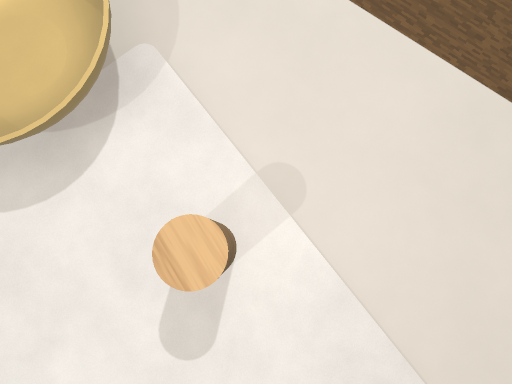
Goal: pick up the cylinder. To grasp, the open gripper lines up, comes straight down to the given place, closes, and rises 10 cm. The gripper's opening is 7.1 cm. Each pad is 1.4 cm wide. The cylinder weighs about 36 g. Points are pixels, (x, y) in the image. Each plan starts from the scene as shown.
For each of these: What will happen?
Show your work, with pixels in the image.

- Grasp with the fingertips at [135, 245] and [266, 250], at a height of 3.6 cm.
Way in: clear.
The fingers overlap it by 2.8 cm from their tips.
Width at the pads: 3.4 cm
Once gripped, the pads press on it head-on.
Weight: about 36 g
Center of mass: [201, 249], 0.2 cm horizontally from the middle of where it's gripped
The pads can hold that.
Answer: It's held firmly, and lifts cleanly.

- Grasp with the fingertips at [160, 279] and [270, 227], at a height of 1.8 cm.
Way in: clear.
The fingers overlap it by 4.6 cm from their tips.
Width at the pads: 3.4 cm
Once gripped, the pads press on it head-on.
Weight: about 36 g
Center of mass: [201, 249], 0.5 cm horizontally from the middle of where it's gripped
The pads can hold that.
Answer: It's held firmly, and lifts cleanly.

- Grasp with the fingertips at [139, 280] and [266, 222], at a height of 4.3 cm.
Way in: clear.
The fingers overlap it by 2.0 cm from their tips.
Width at the pads: 3.4 cm
Once gripped, the pads press on it head-on.
Weight: about 36 g
Center of mass: [201, 249], 0.1 cm horizontally from the middle of where it's gripped
The pads can hold that.
Answer: It's held firmly, and lifts cleanly.
